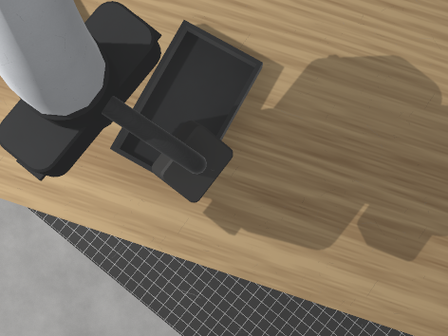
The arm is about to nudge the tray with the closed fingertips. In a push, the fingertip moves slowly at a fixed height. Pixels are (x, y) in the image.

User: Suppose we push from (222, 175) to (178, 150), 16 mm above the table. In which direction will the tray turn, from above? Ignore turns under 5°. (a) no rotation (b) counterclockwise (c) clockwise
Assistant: c
